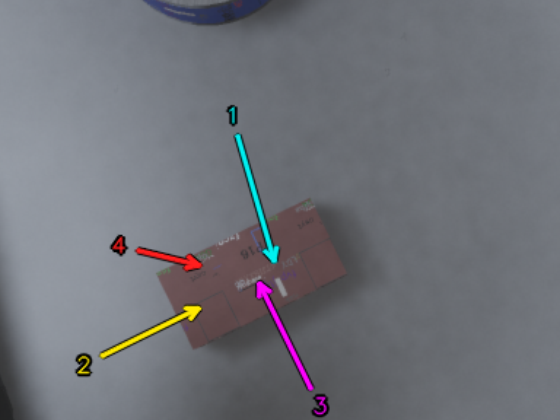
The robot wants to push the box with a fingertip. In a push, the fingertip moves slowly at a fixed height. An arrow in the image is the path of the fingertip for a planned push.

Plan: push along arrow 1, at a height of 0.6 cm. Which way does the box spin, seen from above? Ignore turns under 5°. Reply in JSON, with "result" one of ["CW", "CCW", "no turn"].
{"result": "CW"}
